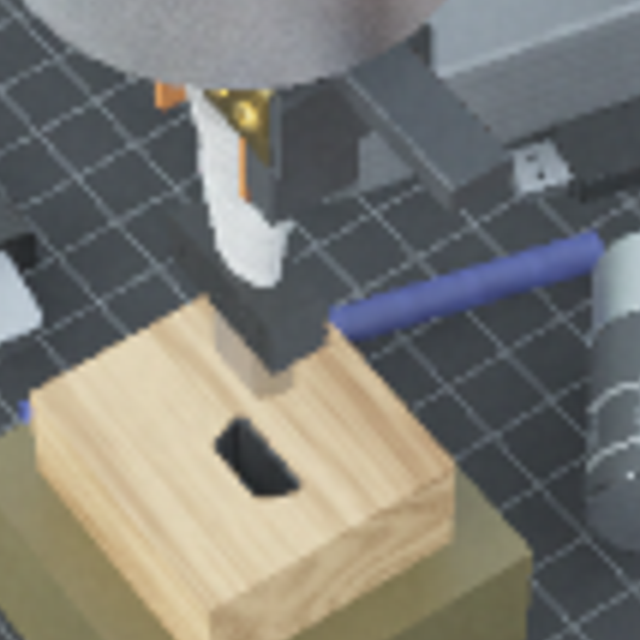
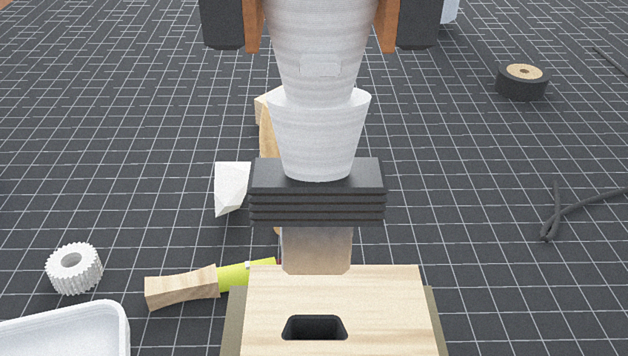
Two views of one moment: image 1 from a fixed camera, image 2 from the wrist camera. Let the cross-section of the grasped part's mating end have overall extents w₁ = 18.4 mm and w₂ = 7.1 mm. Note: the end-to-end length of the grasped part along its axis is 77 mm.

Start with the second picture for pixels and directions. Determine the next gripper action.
It's lined up and straight, so slide it straight in.
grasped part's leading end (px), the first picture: (251, 370)
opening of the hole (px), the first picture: (253, 461)
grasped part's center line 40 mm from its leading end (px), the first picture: (246, 231)
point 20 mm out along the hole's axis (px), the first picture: (252, 398)
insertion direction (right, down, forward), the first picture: [0.00, 0.53, 0.85]
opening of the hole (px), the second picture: (314, 327)
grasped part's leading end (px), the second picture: (315, 266)
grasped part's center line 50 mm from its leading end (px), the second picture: (318, 110)
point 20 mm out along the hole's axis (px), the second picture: (315, 286)
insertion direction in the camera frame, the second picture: [0.00, 0.78, 0.62]
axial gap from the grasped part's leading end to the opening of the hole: 28.6 mm
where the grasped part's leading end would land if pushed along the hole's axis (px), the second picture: (314, 327)
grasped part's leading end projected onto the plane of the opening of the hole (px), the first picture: (253, 461)
